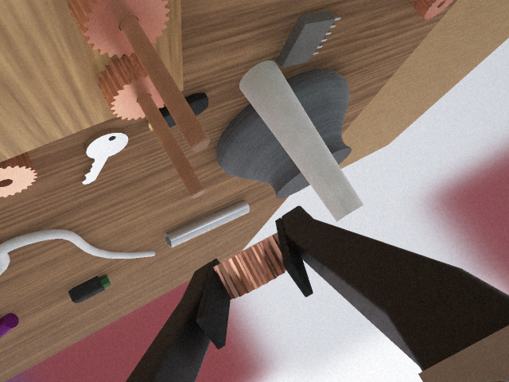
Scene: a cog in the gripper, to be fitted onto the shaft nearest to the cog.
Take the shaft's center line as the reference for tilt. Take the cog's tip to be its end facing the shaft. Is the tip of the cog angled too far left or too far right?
Too far right
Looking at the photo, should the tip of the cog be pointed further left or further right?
It should be pointed further left.
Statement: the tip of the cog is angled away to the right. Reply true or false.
true
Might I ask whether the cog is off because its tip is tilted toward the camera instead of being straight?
Yes
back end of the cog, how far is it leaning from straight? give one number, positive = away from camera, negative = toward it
+7°
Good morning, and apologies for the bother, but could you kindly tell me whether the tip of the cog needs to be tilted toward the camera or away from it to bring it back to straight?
Away
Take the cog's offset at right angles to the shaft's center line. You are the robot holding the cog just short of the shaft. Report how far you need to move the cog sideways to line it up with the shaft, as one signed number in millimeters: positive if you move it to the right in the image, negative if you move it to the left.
-5 mm
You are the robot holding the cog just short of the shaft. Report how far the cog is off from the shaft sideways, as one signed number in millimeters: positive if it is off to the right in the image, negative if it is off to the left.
+5 mm
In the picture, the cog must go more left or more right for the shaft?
More left
